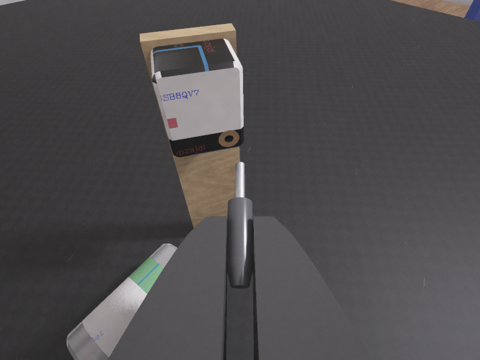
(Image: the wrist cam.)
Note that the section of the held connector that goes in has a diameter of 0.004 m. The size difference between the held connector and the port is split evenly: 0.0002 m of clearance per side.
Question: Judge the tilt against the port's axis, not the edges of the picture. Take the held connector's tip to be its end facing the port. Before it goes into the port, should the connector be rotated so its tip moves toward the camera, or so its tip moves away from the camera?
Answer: It should be rotated so its tip moves away from the camera.
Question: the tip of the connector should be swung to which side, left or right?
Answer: left
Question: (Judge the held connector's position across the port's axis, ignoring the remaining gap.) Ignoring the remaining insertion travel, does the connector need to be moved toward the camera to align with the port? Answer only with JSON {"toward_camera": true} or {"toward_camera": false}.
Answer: {"toward_camera": false}
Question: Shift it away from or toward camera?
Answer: Away
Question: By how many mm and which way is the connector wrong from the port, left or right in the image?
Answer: 1.0 mm right
